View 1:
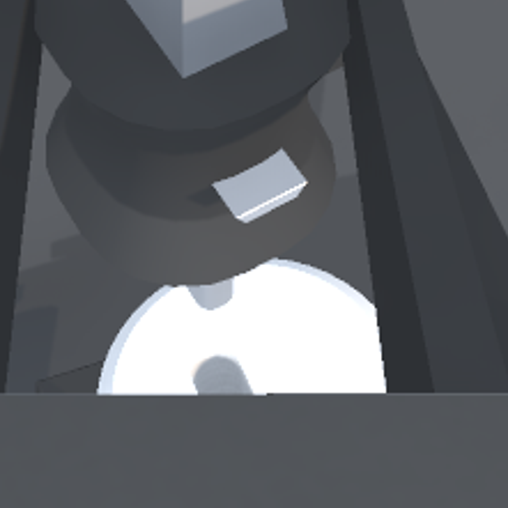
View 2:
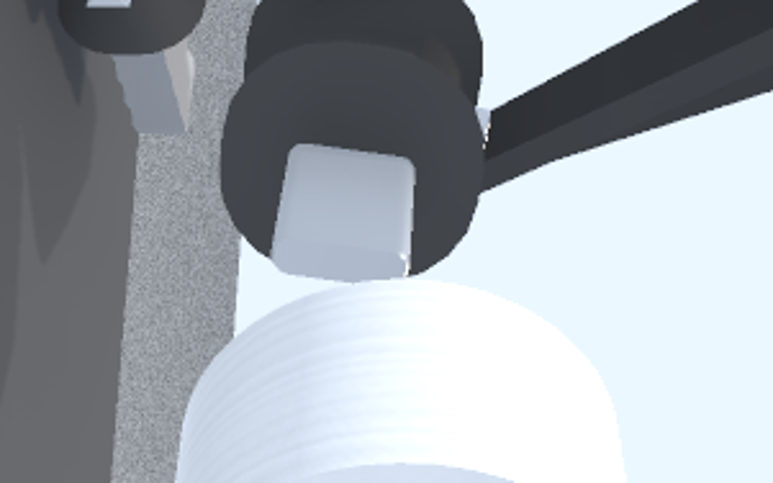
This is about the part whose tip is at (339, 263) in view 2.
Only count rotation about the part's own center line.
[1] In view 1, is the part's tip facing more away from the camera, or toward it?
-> away

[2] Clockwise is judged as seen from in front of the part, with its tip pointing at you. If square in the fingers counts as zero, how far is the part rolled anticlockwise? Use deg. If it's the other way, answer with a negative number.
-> -30

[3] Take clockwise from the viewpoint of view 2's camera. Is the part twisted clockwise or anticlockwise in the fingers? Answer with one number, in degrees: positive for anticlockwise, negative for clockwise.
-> -30
